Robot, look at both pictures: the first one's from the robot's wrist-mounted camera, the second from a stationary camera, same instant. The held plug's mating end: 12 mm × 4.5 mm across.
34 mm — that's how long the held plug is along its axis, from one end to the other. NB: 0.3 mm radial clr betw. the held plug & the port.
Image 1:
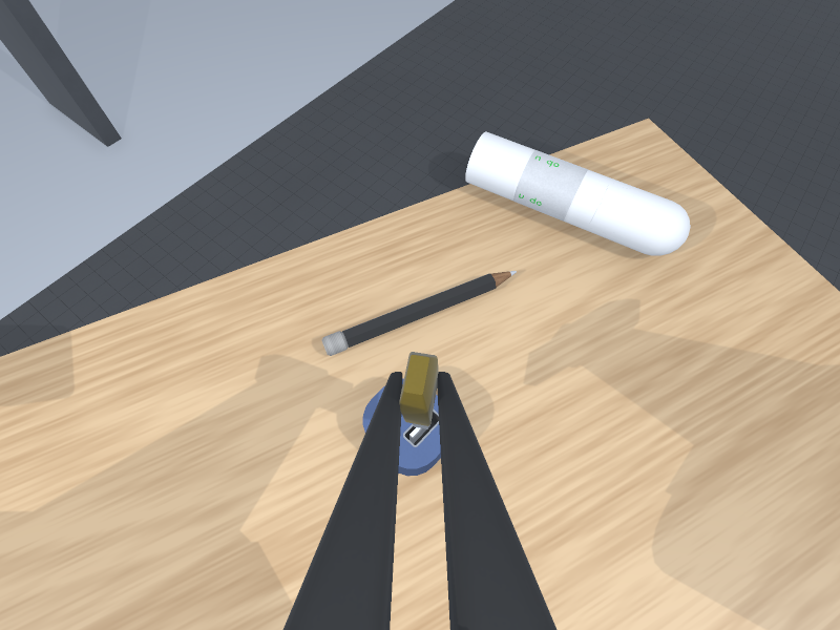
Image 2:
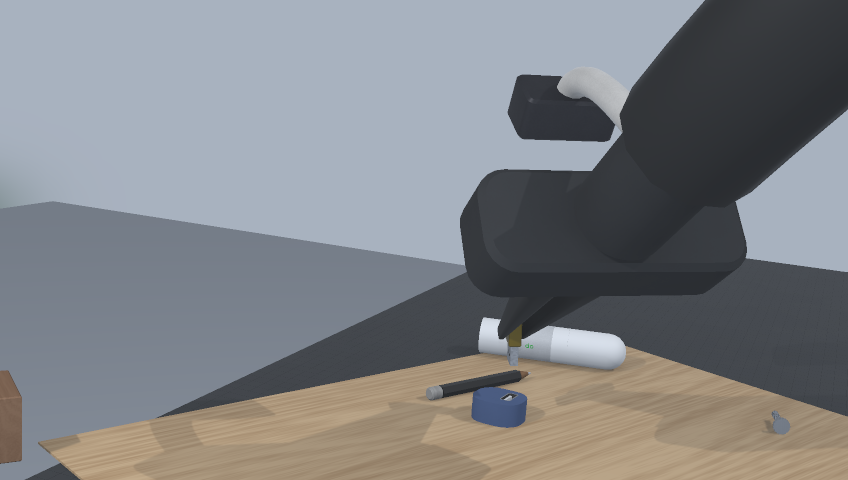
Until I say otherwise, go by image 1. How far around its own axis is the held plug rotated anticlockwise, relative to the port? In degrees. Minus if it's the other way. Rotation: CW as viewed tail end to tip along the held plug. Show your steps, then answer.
Across its tip, its midline runs from (417, 406) to (431, 409)
Matched to the port, that would run from (418, 403) to (430, 413)
So it's rolled about 32° anticlockwise
=> 32
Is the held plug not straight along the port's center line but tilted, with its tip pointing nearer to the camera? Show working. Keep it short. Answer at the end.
If it were straight, the held plug would be seen about 17° from end-on
It's seen about 13° from end-on
Its tail end leans 17 - 13 = 4° nearer to the camera, so its tip points further from the camera
=> No
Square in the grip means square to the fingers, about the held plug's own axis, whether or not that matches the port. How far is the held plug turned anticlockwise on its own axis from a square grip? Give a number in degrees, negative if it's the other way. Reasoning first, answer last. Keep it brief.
Across its tip, its midline runs from (417, 406) to (431, 409)
Square in the fingers, that would run from (416, 408) to (432, 408)
So it's rolled about 11° clockwise
=> -11
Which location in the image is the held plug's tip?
(424, 408)
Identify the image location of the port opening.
(422, 426)
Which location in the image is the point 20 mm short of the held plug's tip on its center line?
(420, 390)
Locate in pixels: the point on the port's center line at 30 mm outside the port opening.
(425, 398)
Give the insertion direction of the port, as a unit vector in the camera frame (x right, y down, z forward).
[-0.02, 0.49, 0.87]
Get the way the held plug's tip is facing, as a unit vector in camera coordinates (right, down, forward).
[0.06, 0.42, 0.90]
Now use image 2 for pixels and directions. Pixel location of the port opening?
(509, 397)
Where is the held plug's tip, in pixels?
(512, 362)
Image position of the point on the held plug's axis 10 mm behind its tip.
(513, 345)
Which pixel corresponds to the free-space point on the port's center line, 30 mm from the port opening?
(513, 346)
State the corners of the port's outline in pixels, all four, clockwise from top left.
(500, 398), (509, 393), (517, 395), (508, 400)
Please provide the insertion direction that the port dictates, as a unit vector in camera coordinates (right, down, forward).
[-0.07, 0.98, 0.18]
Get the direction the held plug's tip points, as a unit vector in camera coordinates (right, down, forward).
[-0.02, 0.96, 0.27]
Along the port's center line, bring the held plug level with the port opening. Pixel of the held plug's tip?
(509, 397)
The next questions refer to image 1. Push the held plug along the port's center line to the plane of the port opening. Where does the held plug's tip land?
(422, 426)
